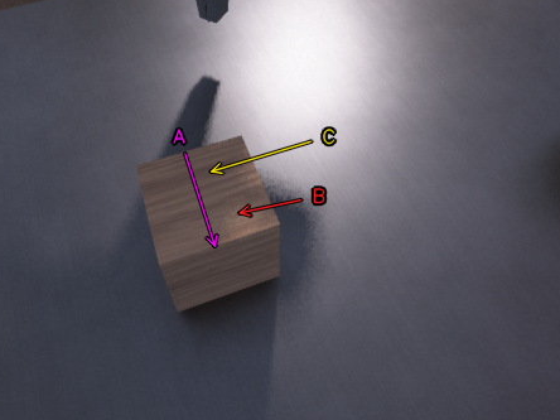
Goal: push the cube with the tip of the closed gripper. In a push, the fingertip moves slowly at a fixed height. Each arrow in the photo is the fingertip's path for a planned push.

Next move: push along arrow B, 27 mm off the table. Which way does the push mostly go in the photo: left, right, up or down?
left

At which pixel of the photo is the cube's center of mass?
[210, 222]

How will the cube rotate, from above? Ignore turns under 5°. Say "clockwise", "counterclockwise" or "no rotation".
no rotation
